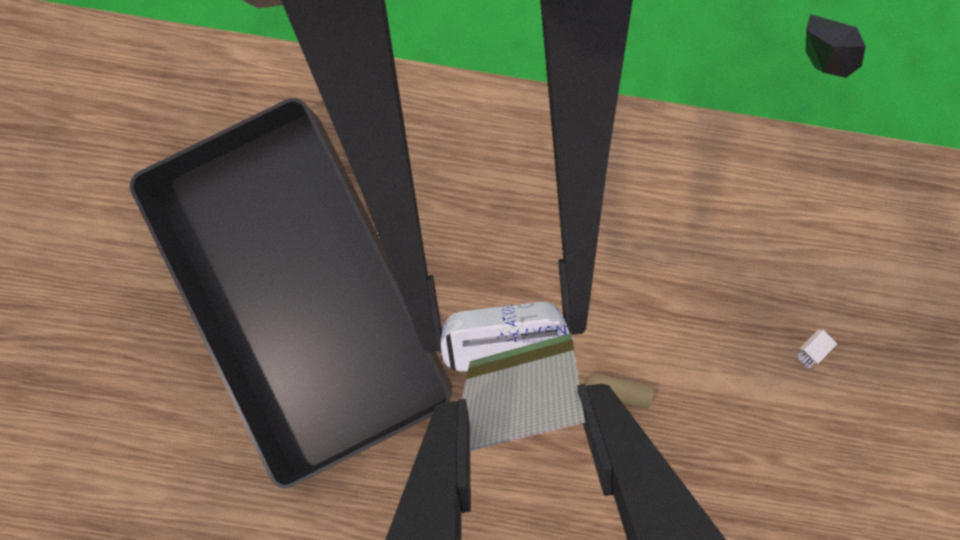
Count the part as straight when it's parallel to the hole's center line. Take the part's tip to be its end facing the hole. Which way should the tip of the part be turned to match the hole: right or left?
Left
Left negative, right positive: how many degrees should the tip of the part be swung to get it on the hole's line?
-6°
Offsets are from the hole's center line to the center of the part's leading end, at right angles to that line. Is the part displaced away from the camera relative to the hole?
No
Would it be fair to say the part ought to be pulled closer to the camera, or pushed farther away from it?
pushed
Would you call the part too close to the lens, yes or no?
Yes
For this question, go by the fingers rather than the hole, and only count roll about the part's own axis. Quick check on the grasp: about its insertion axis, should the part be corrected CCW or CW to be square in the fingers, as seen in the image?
CW
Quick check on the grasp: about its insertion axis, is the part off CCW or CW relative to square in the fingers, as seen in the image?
CCW
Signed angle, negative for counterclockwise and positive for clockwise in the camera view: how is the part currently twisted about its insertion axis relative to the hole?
-12°
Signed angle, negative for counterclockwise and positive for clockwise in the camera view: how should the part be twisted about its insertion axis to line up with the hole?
12°
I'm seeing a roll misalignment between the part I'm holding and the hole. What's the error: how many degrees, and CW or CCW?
12° CCW
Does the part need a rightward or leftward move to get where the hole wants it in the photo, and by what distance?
Leftward, 2.5 mm
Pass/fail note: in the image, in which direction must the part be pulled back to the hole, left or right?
Left
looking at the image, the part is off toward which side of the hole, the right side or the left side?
the right side
